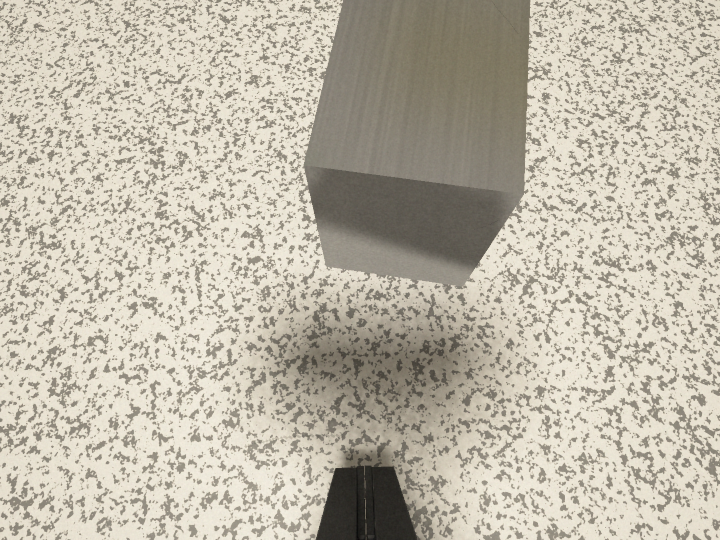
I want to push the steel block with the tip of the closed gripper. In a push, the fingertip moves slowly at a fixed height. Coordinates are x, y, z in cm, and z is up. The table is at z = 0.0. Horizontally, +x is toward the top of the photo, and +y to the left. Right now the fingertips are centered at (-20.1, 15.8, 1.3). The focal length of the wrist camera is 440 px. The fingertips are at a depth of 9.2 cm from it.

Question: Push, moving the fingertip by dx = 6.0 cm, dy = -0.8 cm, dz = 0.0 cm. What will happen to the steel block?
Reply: It slides along with almost no turn.

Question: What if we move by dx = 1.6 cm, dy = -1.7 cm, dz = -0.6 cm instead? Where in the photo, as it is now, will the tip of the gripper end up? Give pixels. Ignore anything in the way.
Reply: (436, 400)

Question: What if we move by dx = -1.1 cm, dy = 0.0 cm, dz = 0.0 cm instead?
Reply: (364, 537)

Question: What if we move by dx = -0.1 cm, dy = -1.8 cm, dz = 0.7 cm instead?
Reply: (456, 488)
